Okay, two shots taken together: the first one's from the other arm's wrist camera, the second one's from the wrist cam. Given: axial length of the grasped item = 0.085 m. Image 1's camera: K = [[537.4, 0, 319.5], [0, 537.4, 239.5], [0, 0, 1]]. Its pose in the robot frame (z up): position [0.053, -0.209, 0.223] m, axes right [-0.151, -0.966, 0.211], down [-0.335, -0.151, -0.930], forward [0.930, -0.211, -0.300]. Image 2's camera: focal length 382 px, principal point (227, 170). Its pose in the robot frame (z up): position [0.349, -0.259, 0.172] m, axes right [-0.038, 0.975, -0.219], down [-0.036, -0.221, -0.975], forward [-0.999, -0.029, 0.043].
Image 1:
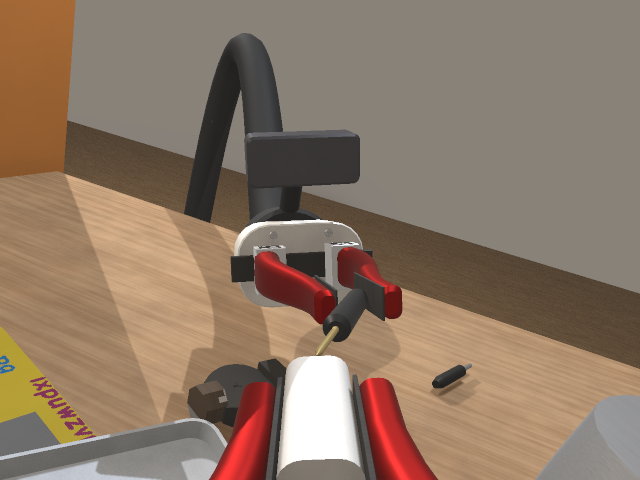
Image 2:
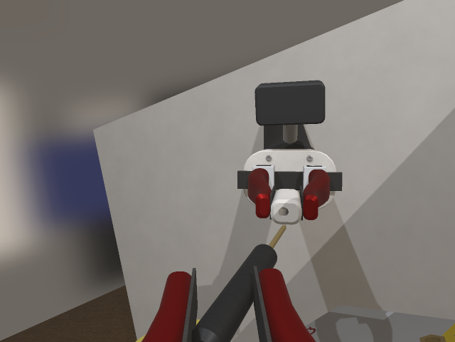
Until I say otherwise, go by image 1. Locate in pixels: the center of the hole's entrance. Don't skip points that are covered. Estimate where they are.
(322, 376)

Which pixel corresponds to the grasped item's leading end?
(316, 355)

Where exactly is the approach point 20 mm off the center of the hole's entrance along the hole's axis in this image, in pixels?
(320, 341)

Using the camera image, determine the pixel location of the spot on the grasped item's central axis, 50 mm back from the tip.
(345, 316)

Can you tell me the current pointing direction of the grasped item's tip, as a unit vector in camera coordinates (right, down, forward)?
[-0.20, 0.07, -0.98]

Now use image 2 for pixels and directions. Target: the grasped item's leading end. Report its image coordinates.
(285, 224)

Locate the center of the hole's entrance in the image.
(283, 212)

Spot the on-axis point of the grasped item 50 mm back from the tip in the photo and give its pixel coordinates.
(248, 280)

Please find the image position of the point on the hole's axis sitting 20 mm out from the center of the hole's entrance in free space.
(282, 220)

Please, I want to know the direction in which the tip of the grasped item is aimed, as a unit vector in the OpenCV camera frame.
[0.38, -0.23, 0.90]

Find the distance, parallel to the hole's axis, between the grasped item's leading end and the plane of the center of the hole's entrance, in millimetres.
16.8 mm

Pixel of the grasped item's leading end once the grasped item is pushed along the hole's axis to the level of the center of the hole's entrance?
(286, 217)

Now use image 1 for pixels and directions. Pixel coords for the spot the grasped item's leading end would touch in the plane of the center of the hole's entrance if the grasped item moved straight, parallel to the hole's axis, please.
(317, 385)

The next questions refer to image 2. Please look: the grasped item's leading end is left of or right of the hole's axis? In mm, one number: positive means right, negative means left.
1.3

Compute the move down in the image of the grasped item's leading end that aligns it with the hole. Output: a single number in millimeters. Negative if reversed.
-2.5

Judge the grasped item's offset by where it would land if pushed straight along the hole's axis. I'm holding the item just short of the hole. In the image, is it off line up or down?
down

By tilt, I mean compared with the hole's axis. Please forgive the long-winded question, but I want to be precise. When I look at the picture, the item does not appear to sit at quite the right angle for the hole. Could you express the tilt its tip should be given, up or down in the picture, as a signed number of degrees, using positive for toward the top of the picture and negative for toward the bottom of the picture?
-9°

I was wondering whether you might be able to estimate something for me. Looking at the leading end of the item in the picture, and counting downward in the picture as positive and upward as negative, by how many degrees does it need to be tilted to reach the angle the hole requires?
+9°

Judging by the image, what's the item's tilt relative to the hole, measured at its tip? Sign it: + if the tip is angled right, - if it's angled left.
13°

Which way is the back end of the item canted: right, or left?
It's canted left.

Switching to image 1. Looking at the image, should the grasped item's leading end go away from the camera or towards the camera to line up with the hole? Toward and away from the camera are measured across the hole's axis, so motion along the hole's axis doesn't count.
towards

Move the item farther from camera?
No

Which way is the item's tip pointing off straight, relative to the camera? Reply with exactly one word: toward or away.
toward

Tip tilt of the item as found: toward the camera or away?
As found, the tip is tilted 9° toward the camera.
